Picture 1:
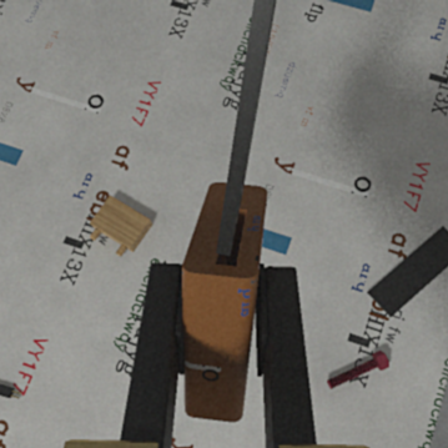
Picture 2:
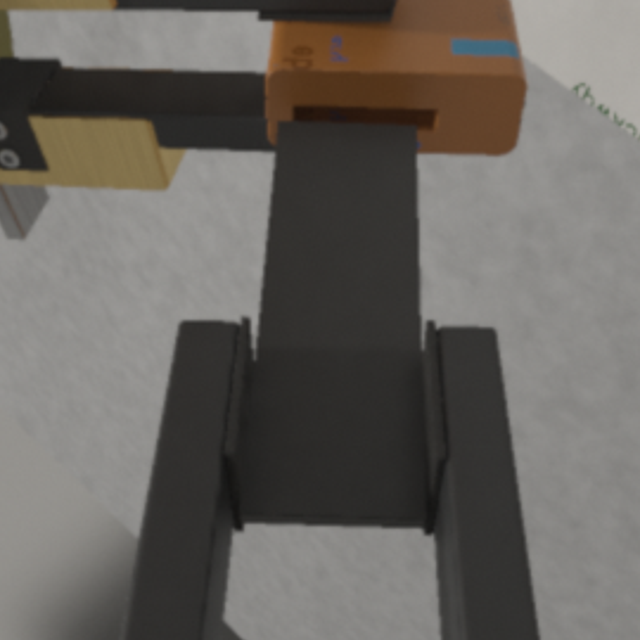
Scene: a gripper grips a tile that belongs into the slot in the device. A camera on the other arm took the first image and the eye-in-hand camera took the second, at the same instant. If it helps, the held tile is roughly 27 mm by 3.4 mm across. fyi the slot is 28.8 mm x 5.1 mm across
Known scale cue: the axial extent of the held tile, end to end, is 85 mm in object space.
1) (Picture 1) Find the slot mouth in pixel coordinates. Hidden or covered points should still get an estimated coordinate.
x=232, y=234

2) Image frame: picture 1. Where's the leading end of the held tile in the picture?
x=229, y=226

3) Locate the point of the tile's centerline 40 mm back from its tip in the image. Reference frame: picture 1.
x=256, y=59

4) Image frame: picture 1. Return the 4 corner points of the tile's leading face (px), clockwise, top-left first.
x=229, y=200, x=241, y=202, x=229, y=256, x=215, y=253

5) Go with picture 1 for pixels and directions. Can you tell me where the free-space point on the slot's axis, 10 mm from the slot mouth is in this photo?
x=234, y=201

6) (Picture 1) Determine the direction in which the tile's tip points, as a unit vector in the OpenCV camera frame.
[-0.15, 0.76, 0.64]

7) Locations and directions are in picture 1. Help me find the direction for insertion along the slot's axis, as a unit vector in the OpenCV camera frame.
[-0.06, 0.78, 0.63]

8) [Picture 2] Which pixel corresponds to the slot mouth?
x=364, y=118

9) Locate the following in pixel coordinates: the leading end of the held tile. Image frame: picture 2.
x=347, y=129

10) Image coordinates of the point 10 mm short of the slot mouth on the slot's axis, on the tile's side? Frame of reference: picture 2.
x=364, y=149

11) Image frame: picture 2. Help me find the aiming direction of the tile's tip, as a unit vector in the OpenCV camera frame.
[0.02, -0.84, 0.54]

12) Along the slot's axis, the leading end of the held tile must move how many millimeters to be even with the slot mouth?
4.5 mm

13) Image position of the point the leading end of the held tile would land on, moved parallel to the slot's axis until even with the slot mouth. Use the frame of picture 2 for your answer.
x=347, y=115

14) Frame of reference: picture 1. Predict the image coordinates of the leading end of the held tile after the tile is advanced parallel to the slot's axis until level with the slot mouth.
x=228, y=241

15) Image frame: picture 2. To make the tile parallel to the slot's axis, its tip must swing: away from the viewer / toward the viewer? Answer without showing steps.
away

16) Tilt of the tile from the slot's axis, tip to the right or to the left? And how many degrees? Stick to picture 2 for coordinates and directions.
right, 1 degree

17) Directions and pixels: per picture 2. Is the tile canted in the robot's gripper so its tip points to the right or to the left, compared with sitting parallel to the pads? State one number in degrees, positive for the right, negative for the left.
1

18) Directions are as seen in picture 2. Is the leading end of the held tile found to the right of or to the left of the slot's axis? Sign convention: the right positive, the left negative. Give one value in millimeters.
-3.4

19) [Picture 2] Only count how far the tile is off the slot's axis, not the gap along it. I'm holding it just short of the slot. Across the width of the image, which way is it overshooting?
To the left.
